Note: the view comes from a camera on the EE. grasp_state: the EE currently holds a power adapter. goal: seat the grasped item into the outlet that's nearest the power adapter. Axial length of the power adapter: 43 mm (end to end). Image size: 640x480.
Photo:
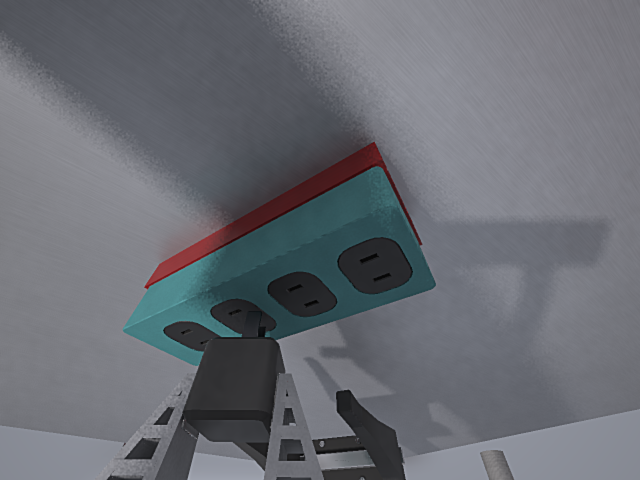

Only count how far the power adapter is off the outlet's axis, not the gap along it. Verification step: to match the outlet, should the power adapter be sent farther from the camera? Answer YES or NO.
YES
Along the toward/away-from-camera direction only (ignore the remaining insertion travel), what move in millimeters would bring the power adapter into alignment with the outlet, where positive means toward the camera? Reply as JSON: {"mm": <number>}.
{"mm": -6.8}
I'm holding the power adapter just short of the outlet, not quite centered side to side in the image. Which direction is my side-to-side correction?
Leftward.
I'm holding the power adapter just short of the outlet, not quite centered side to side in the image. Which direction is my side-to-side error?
Rightward.
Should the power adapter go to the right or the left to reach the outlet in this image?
The left
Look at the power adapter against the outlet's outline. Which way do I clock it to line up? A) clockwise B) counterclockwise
B
